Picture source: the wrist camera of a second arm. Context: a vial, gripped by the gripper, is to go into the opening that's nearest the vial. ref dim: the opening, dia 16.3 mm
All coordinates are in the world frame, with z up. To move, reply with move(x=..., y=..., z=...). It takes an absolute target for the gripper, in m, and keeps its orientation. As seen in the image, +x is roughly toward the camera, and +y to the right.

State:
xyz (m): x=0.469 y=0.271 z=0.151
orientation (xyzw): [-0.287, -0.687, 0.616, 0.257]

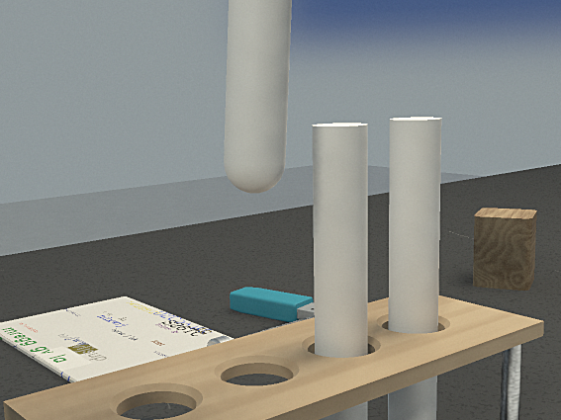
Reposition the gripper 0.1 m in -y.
move(x=0.469, y=0.171, z=0.151)
